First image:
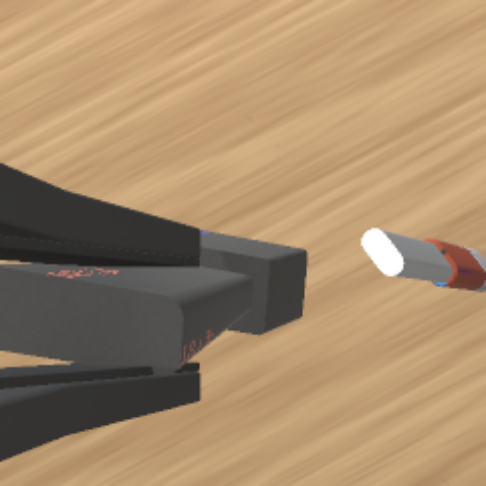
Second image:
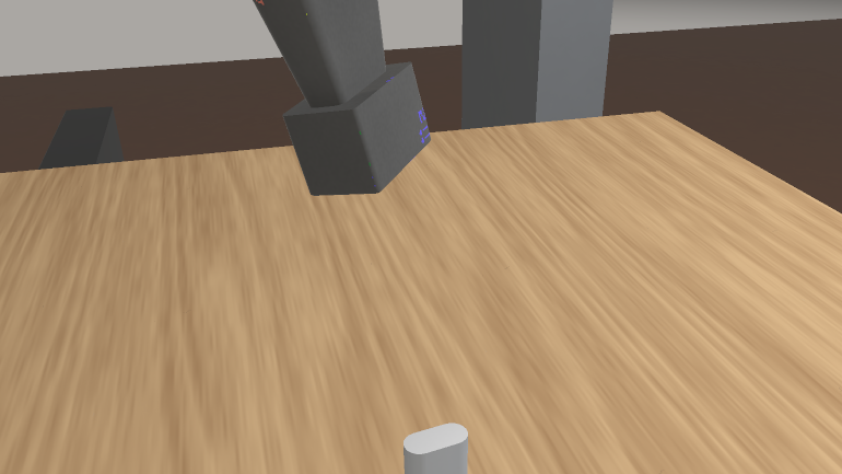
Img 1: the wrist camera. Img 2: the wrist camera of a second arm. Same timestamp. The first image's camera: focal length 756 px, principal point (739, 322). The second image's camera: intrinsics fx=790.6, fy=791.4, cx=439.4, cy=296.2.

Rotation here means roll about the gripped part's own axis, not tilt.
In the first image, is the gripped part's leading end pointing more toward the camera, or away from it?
away

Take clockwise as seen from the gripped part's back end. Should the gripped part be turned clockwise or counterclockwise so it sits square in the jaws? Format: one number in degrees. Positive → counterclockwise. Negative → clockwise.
+11

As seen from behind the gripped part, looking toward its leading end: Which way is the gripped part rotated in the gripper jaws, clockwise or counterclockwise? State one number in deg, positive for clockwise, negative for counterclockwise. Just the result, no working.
+11

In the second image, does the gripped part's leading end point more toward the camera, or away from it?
away

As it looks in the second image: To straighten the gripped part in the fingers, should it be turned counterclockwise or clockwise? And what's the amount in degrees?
11 deg counterclockwise

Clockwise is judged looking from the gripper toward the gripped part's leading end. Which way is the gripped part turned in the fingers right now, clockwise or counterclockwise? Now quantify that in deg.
11 deg clockwise
